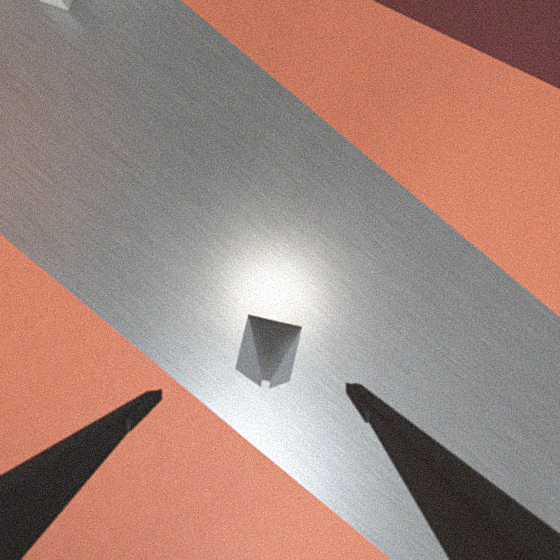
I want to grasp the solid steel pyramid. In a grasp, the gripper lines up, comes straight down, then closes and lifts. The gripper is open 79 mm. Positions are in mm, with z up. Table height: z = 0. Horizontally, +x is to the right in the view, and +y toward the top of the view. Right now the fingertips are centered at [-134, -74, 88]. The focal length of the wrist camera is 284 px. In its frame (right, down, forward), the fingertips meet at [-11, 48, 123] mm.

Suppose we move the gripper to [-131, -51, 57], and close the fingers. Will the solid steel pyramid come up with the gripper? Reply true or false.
false
